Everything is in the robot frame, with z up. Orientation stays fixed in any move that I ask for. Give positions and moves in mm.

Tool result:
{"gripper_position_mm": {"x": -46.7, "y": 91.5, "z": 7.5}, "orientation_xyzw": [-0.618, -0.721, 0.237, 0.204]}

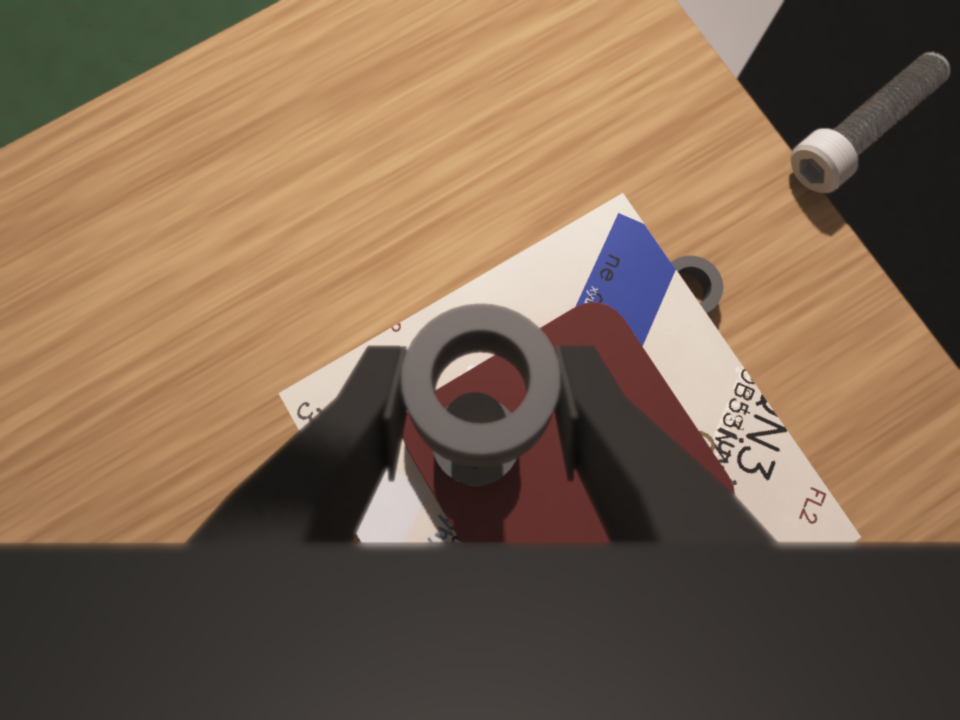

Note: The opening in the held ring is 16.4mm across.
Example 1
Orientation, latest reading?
[-0.618, -0.721, 0.237, 0.204]
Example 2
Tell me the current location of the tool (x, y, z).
{"x": -46.7, "y": 91.5, "z": 7.5}
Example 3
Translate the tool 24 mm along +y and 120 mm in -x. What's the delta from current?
{"x": -120.0, "y": 24.0, "z": 0.0}
